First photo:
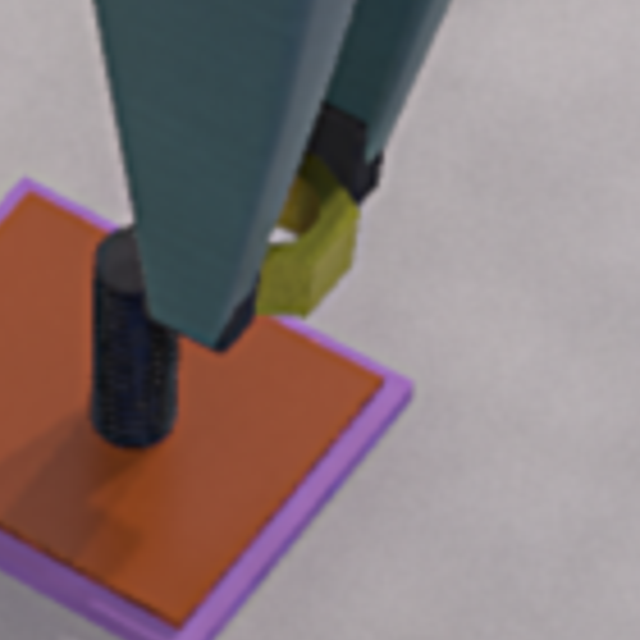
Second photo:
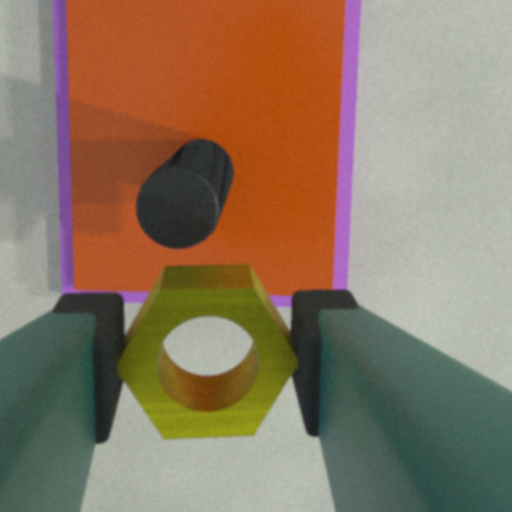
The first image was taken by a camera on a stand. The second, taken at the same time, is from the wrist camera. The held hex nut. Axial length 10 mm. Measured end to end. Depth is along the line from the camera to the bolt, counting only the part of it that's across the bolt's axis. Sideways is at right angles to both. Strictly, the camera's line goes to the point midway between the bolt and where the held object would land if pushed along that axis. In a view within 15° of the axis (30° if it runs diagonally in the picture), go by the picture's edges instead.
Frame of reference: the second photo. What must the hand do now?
Tilt the held hex nut's tail end 5° left, pivoting on its leading end. Move the held hex nut 10.1 mm left and 13.0 mm toward the camera. Then slide it straight on.
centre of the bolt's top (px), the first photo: [138, 257]
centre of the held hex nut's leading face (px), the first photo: [264, 261]
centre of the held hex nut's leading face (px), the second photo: [208, 332]
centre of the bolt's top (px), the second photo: [176, 209]
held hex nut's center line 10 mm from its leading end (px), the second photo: [208, 364]
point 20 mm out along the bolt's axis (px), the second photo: [151, 248]
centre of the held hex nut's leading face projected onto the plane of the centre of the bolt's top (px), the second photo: [211, 318]
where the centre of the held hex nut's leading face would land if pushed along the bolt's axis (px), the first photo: [262, 287]
